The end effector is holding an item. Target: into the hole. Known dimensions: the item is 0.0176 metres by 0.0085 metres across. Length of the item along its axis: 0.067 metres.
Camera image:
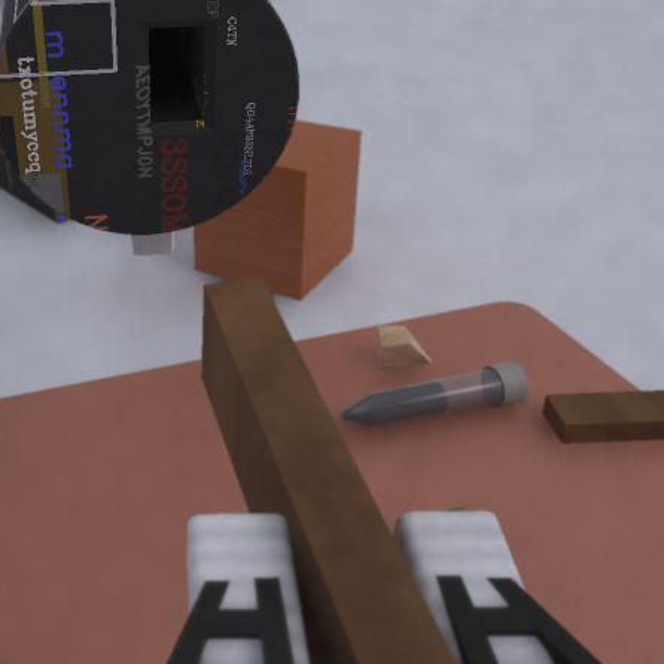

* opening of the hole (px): (178, 79)
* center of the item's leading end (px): (229, 327)
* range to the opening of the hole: 18.0 cm
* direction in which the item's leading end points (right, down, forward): [-0.18, -0.57, 0.80]
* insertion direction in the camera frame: [-0.09, -0.58, 0.81]
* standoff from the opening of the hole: 65 mm
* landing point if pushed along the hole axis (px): (178, 129)

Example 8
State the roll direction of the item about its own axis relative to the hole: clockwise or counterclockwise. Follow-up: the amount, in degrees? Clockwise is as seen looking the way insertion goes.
0.0°

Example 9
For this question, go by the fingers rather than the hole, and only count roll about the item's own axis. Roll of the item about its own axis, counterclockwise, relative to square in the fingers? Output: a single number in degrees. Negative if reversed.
0.0

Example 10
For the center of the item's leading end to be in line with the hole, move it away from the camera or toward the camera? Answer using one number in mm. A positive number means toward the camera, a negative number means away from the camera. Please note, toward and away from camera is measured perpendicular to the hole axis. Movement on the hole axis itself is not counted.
11

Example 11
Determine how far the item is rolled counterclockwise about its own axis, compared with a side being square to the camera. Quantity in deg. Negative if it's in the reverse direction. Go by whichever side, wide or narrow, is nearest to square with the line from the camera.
-19.6
